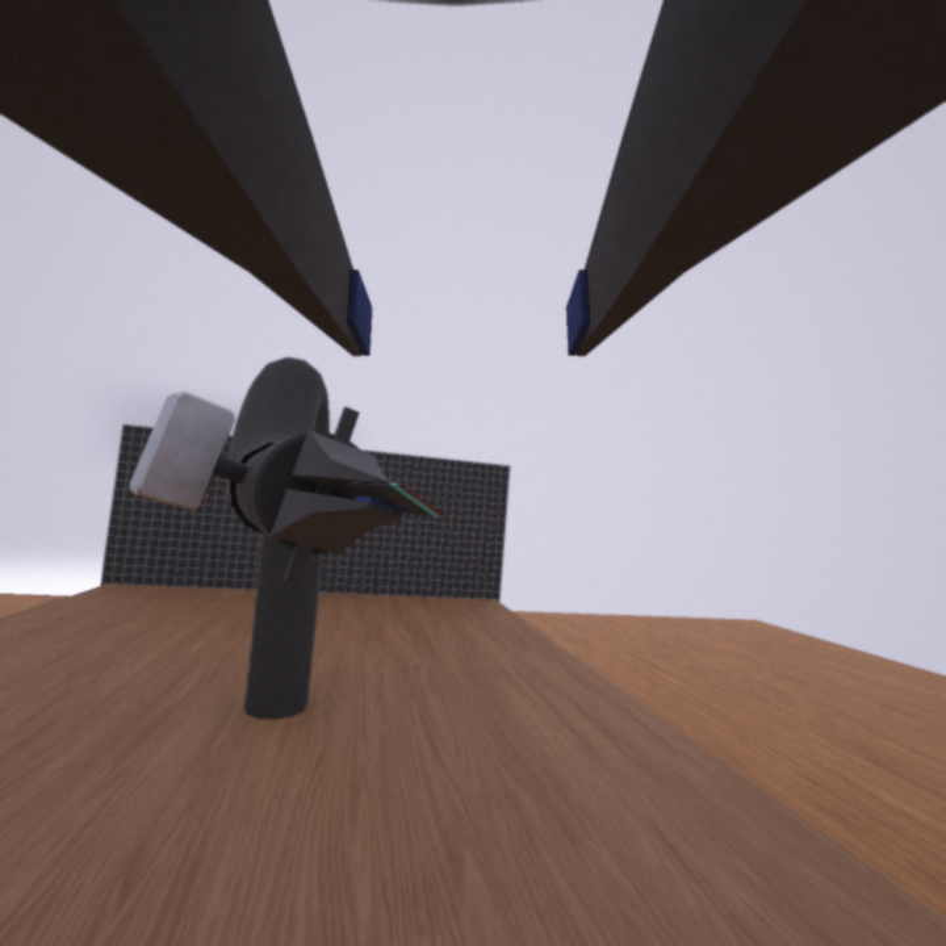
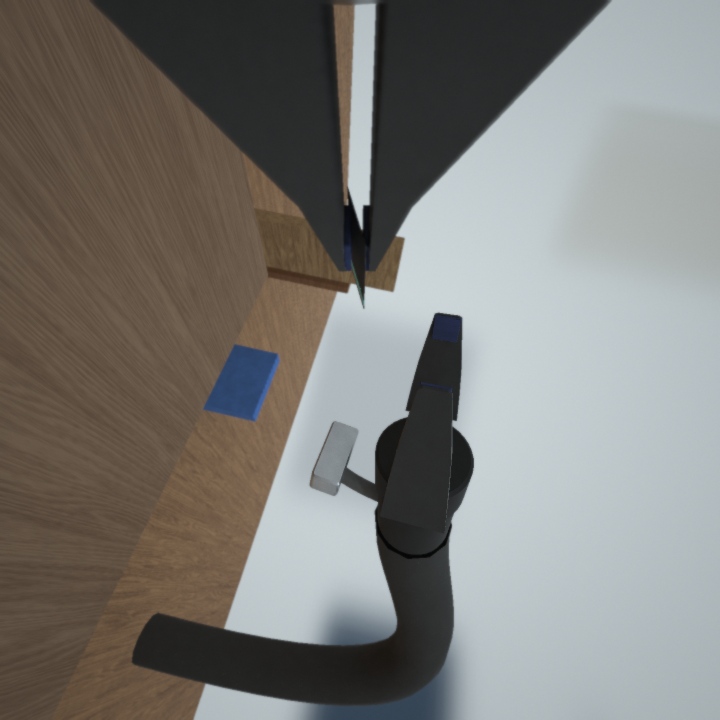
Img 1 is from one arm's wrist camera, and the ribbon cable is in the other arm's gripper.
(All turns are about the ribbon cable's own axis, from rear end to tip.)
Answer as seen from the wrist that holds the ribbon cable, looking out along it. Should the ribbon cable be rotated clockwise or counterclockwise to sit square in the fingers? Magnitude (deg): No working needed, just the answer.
Clockwise, 15.5 deg

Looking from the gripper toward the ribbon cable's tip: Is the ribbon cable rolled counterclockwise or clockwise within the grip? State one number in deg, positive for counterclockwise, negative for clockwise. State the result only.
+15.5

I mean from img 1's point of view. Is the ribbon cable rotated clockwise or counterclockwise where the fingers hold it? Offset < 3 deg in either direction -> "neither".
Clockwise

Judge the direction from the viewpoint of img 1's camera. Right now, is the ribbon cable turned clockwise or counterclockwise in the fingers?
Clockwise
